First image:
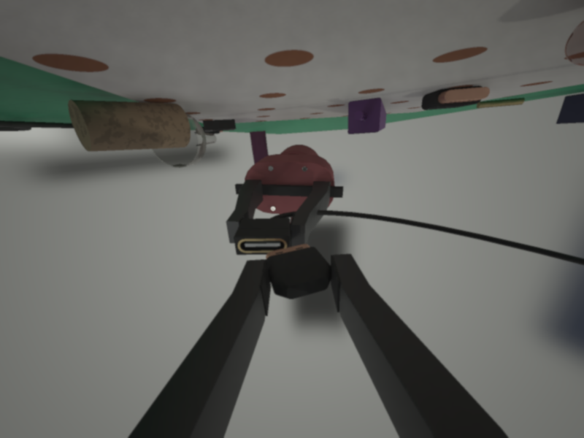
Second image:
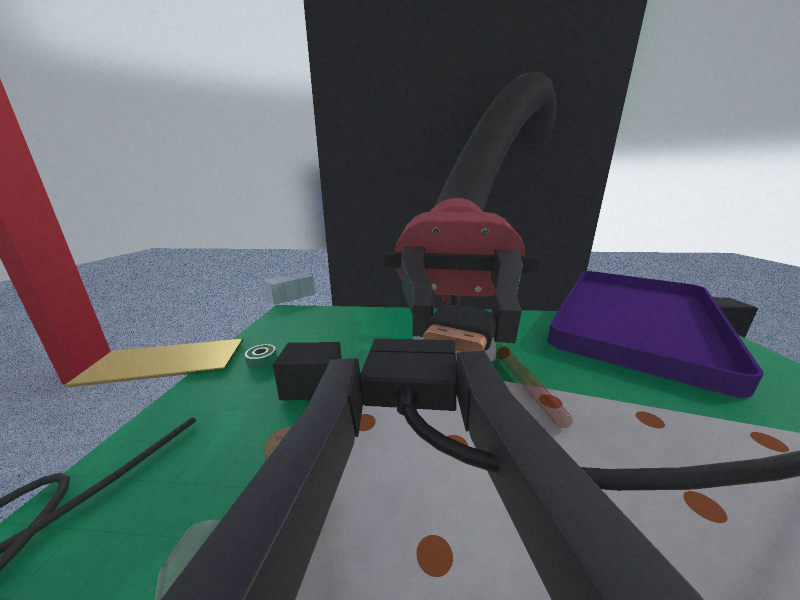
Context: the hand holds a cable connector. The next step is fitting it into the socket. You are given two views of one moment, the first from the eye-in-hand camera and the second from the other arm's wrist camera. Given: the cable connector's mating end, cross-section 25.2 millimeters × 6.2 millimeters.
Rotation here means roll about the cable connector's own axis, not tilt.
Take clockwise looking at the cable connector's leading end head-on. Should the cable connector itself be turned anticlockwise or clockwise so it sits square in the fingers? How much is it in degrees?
anticlockwise, 0.6°
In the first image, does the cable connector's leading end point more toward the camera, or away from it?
away
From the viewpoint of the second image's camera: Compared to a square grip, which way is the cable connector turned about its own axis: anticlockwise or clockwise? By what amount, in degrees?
clockwise, 0.6°
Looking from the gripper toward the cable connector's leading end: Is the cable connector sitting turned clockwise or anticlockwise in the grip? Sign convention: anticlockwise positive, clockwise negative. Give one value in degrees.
0.6
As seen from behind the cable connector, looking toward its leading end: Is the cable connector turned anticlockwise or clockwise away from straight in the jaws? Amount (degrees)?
anticlockwise, 0.6°
